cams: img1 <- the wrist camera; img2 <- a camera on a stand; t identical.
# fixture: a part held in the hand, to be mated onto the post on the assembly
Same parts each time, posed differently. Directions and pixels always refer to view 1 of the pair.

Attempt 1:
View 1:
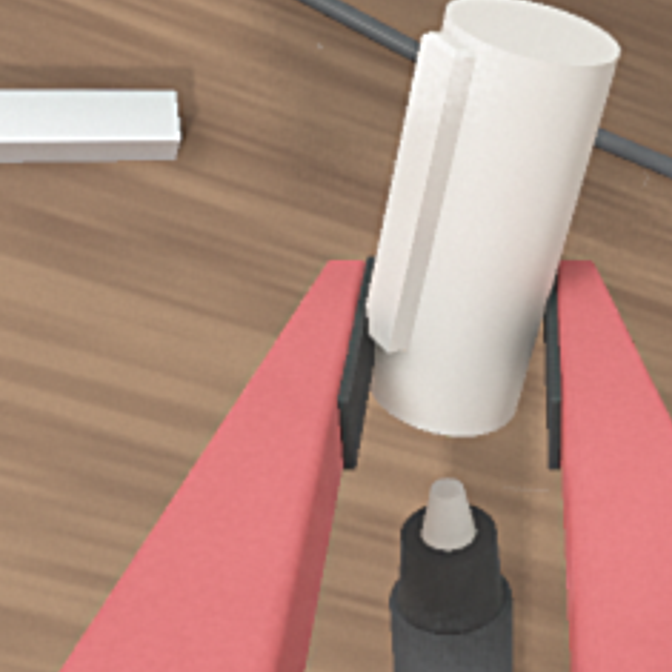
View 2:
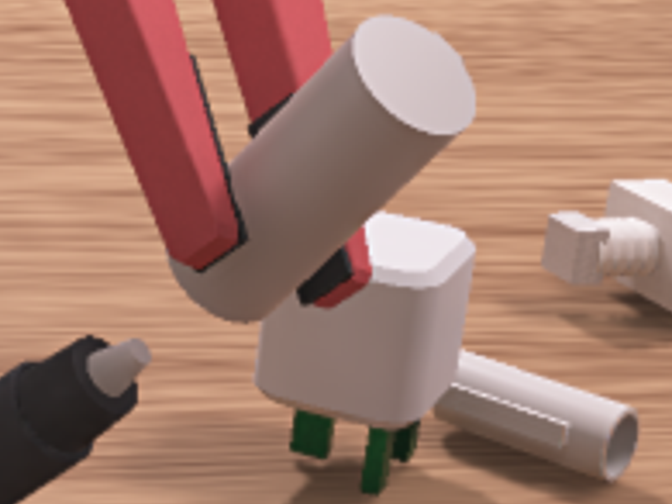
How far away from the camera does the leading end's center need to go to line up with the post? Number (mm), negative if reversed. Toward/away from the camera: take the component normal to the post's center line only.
3.3

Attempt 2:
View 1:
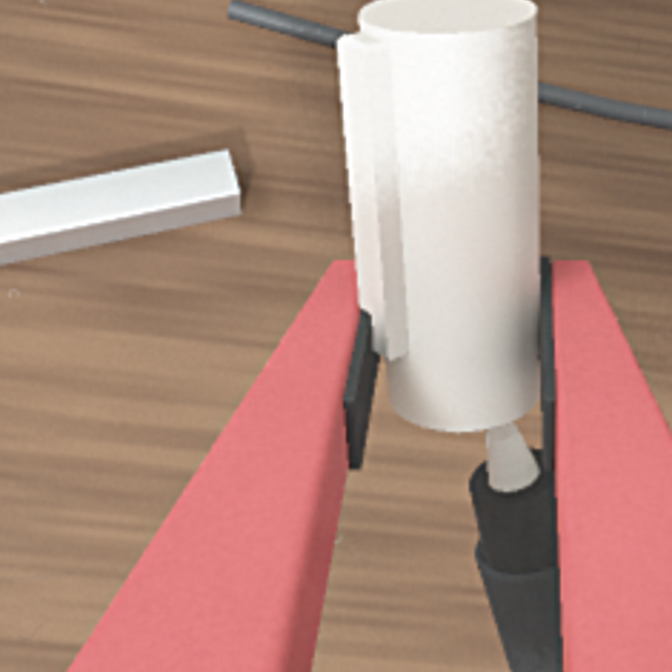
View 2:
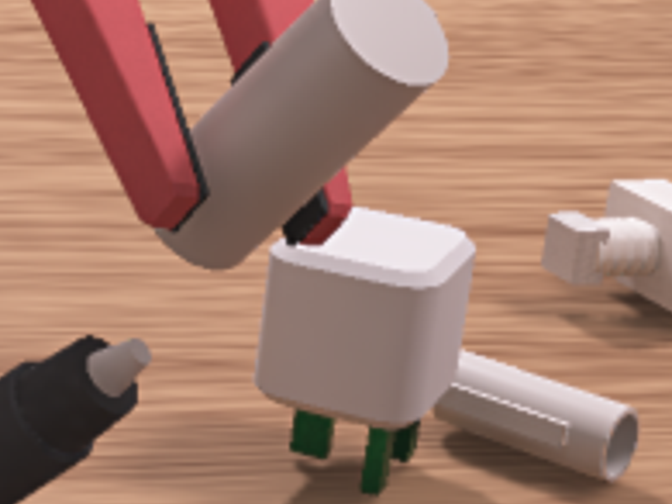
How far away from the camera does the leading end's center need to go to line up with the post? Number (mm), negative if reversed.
12.2

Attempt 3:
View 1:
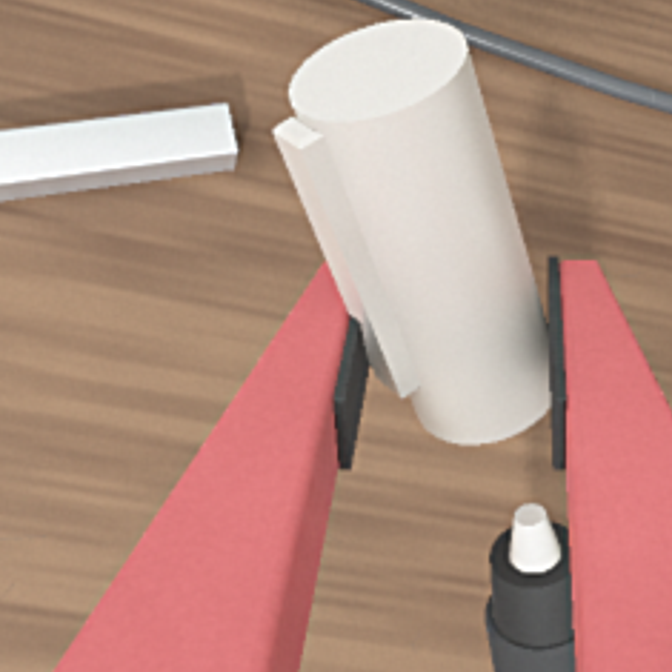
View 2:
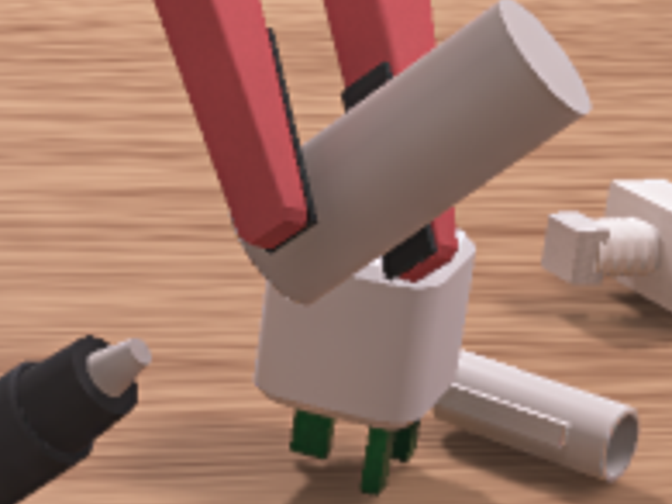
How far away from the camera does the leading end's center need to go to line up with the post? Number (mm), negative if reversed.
2.7
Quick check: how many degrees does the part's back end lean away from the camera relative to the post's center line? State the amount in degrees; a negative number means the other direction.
-5

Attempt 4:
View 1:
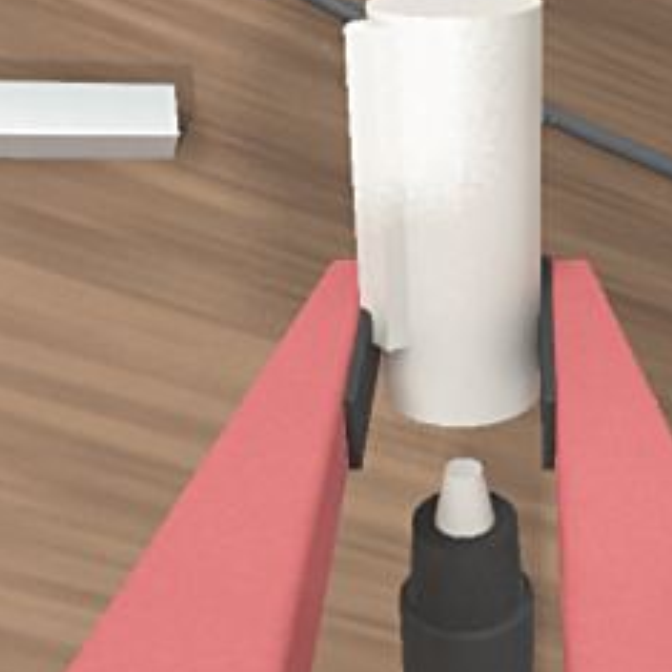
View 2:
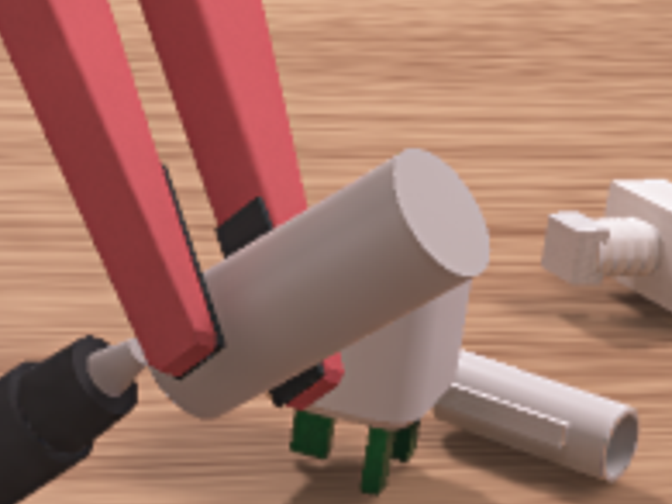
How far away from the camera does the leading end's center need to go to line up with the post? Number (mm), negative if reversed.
-4.8
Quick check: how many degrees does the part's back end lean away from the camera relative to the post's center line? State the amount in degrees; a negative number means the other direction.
4

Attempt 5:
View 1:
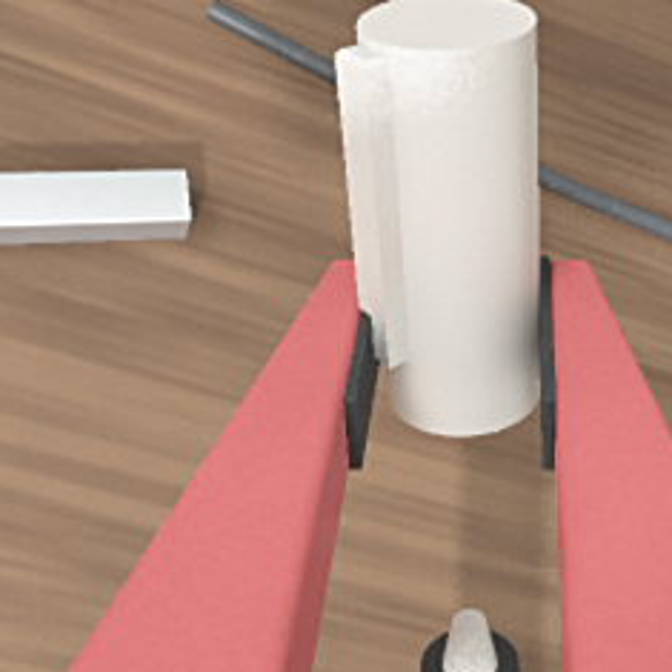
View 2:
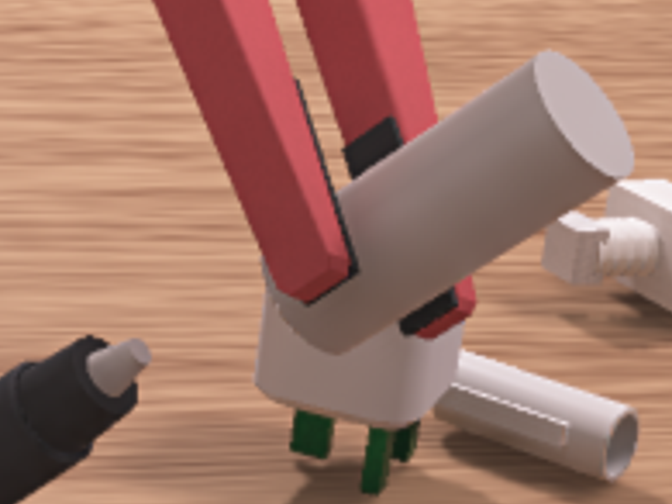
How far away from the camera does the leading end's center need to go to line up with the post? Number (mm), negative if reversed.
-6.8
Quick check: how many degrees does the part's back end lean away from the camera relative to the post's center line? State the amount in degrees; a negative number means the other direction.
0

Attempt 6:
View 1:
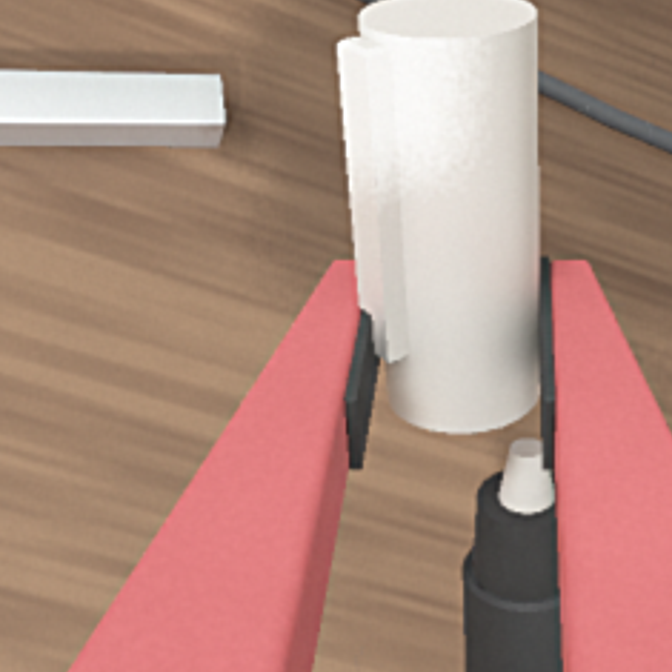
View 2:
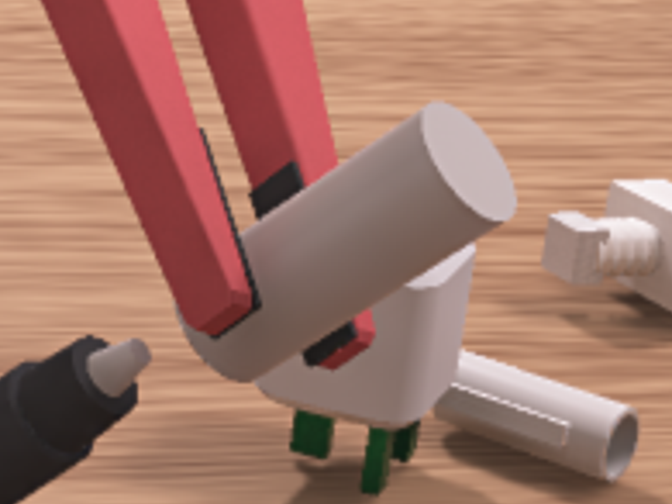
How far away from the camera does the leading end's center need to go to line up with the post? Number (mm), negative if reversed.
0.7
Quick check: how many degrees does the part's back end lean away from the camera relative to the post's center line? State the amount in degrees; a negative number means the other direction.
0
